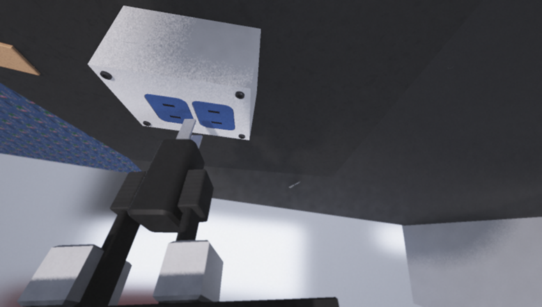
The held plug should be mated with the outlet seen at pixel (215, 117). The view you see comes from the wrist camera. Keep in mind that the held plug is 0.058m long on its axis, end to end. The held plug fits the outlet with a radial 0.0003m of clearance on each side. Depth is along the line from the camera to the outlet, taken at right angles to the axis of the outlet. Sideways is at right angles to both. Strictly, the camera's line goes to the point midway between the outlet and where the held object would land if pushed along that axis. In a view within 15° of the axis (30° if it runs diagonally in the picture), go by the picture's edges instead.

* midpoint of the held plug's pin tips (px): (194, 127)
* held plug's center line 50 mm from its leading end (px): (164, 207)
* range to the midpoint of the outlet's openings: 13.9 cm
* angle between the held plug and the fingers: 3°
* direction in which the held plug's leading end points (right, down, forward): [0.02, -0.77, 0.64]
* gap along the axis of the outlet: 13 mm
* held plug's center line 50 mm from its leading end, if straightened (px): (169, 215)
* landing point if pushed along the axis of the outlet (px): (199, 110)
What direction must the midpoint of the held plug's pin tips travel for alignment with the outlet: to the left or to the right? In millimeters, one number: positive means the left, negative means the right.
-10
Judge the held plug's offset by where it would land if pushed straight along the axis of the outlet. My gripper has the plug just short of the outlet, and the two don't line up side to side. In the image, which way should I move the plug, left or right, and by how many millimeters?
Right, 10 mm
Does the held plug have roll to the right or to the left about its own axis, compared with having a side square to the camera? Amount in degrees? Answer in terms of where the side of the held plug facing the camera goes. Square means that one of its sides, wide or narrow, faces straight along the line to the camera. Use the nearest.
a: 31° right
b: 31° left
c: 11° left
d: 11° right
b
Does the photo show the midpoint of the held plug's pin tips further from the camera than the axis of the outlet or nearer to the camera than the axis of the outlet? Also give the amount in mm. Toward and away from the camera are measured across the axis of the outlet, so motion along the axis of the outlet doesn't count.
nearer, 3 mm
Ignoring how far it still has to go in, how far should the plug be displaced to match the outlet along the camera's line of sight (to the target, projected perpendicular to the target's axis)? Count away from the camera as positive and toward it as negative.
+3 mm
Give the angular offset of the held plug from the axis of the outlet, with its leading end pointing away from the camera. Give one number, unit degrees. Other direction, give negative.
17
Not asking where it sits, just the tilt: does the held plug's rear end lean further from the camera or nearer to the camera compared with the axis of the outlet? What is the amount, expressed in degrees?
nearer, 17°
